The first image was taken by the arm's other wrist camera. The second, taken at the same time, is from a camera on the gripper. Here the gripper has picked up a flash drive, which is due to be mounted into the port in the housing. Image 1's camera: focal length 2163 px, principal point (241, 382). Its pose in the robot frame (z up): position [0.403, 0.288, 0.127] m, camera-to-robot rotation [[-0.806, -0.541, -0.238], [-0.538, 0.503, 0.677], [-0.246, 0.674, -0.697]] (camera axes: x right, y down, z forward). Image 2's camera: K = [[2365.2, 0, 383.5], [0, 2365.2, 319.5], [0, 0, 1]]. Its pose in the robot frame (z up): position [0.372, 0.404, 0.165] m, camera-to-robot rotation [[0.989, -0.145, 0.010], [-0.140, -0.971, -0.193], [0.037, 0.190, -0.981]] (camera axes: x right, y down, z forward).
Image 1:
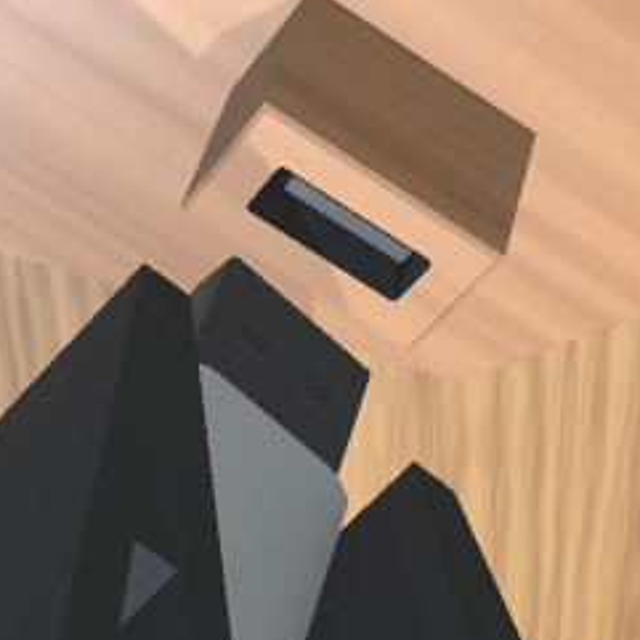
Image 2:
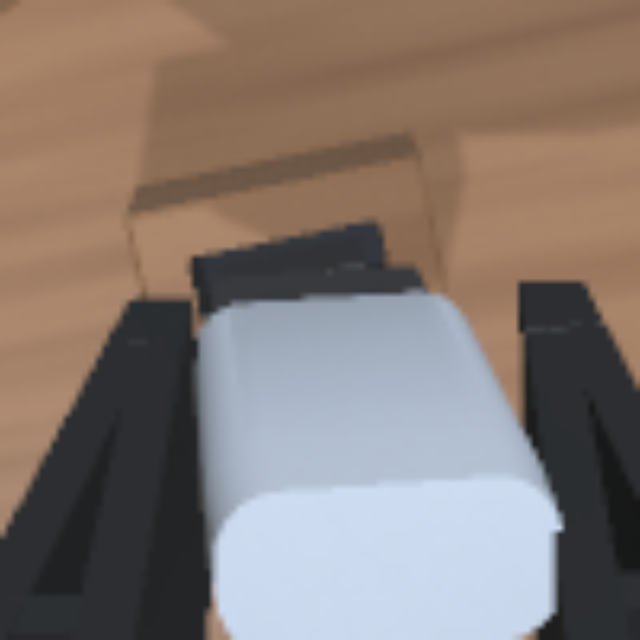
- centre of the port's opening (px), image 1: (338, 235)
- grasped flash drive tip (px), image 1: (282, 330)
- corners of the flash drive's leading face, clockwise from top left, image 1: (191, 288), (235, 251), (374, 371), (328, 405)
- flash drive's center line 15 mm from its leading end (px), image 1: (223, 481)
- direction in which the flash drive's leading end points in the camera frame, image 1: [0.25, -0.61, 0.76]
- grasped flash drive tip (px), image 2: (317, 307)
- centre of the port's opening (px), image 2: (291, 276)
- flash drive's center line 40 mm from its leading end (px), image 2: (382, 540)
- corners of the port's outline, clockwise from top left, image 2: (187, 258), (379, 218), (394, 294), (203, 333)
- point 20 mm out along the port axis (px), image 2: (290, 338)
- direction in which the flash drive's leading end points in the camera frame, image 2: [-0.10, -0.25, 0.96]
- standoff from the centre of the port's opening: 11.2 mm
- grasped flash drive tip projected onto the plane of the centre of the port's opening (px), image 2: (316, 275)
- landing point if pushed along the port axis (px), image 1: (321, 221)

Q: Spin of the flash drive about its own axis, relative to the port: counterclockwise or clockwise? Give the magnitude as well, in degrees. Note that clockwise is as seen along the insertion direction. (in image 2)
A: clockwise, 9 deg

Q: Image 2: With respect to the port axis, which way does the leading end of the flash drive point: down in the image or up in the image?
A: up

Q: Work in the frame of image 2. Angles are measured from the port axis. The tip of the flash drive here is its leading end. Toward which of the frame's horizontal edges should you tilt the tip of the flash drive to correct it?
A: Toward the bottom edge

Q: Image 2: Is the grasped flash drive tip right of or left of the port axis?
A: right

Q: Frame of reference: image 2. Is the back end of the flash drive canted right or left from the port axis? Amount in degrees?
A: right, 3 deg

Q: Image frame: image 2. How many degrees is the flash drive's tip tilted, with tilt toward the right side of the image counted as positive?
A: -3°
